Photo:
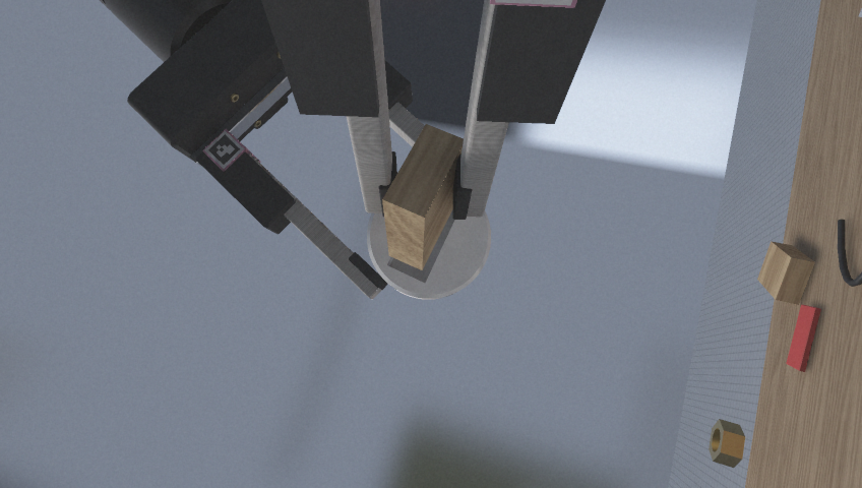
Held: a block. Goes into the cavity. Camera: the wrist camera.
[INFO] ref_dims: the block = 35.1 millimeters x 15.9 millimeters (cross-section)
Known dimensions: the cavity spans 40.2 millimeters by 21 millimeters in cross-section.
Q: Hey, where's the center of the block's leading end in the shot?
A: [422, 230]
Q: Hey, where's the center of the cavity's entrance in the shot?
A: [423, 238]
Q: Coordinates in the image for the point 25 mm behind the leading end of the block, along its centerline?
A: [423, 203]
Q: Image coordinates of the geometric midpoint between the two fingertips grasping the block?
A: [425, 200]
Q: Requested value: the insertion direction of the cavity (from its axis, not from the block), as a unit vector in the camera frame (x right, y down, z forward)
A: [-0.02, 0.14, 0.99]
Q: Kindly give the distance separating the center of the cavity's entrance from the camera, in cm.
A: 24.6 cm
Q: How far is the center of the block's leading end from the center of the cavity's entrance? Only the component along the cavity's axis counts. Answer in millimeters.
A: Hard to tell when looking along the axis: about 11 to 37 mm. A look from the side would settle it.
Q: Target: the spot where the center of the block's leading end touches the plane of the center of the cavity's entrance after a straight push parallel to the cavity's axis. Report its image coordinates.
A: [422, 239]
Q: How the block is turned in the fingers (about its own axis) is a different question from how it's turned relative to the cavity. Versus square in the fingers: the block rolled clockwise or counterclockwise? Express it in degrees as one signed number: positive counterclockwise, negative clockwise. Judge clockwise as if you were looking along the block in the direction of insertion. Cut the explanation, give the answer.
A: -23
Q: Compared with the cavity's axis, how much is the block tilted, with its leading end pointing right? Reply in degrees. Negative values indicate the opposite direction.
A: -1
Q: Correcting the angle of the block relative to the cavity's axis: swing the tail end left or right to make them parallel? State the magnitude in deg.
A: 1° left
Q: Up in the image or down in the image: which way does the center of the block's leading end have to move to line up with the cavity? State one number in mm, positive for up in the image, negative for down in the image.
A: 0.6
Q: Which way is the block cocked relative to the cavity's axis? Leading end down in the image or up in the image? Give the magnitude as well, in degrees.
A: 15° down
